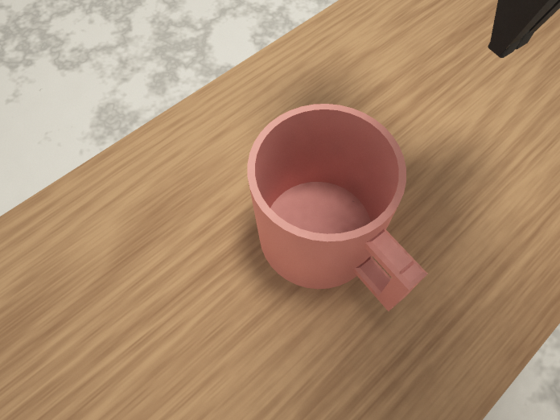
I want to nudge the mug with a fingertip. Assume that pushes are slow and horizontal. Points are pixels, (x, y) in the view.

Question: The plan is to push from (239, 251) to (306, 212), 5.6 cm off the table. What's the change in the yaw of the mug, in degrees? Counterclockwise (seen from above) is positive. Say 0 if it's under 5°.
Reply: 0
